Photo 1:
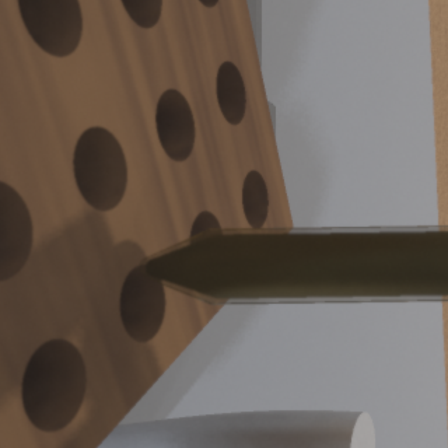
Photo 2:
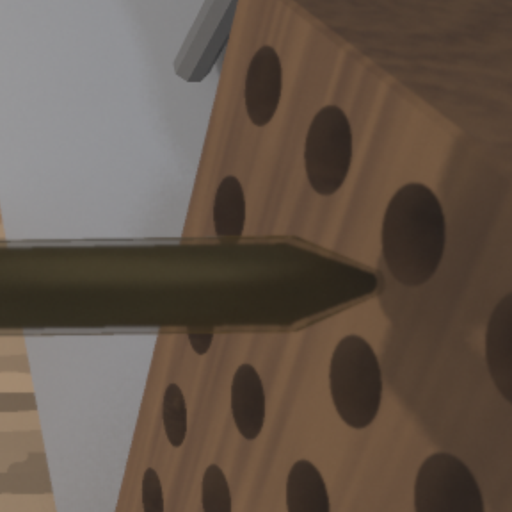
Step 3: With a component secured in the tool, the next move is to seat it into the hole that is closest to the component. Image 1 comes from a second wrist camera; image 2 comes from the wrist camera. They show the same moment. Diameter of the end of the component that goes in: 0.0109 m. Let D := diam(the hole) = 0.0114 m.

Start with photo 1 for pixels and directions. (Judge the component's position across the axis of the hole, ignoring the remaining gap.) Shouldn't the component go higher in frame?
No
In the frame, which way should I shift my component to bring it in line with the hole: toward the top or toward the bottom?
bottom
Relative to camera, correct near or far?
Far
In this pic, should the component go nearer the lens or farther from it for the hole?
Farther
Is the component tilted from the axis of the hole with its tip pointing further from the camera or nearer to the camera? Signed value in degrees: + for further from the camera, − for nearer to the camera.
0.0
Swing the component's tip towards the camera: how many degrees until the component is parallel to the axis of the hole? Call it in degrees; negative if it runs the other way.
0.0
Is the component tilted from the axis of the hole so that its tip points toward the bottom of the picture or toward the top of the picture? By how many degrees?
0.0 degrees
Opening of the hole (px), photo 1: [143, 303]
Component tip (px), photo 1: [144, 267]
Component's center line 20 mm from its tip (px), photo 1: [285, 265]
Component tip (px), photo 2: [378, 282]
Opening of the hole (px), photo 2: [411, 234]
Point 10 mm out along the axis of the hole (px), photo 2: [321, 236]
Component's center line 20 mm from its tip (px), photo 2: [201, 285]
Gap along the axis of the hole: 2.0 mm
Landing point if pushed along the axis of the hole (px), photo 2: [395, 282]
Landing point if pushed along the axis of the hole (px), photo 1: [130, 268]
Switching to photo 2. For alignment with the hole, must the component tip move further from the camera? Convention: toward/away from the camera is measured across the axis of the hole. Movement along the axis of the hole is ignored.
No
